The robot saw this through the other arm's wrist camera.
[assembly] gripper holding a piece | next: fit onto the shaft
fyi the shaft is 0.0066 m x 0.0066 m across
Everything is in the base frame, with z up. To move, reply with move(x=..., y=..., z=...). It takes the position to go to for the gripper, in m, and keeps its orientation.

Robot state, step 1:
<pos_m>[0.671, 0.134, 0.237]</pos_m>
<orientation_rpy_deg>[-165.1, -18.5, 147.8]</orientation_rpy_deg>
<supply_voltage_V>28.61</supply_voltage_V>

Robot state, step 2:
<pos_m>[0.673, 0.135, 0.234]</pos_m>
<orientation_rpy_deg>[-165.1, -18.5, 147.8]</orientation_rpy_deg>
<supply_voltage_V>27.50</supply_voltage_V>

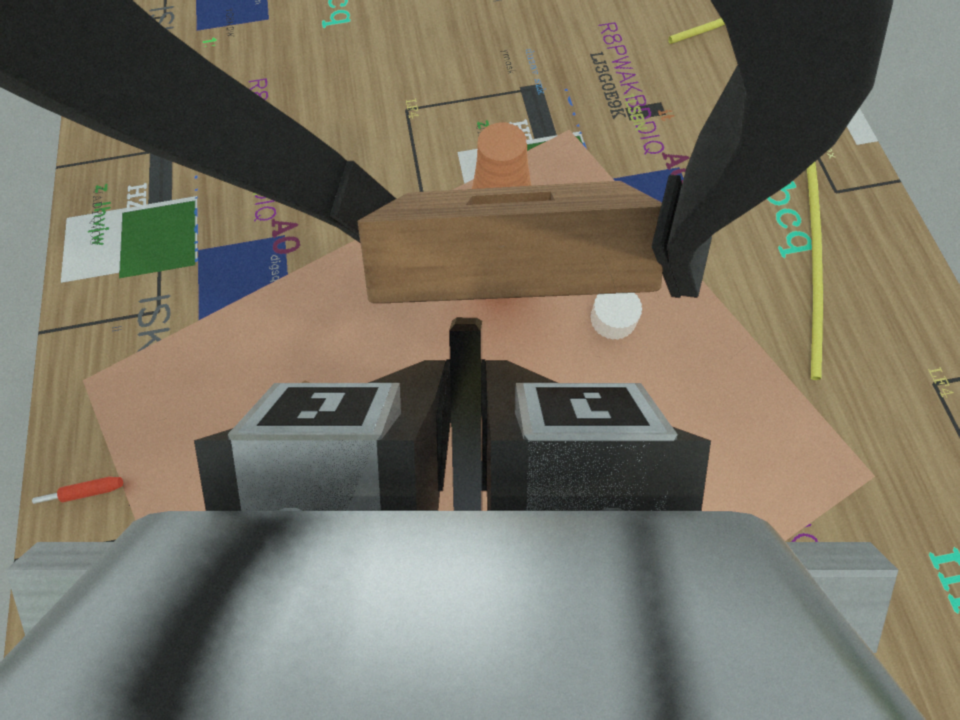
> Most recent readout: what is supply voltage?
27.50 V
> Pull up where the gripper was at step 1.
[0.671, 0.134, 0.237]
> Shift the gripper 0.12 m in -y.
move(x=0.673, y=0.015, z=0.234)
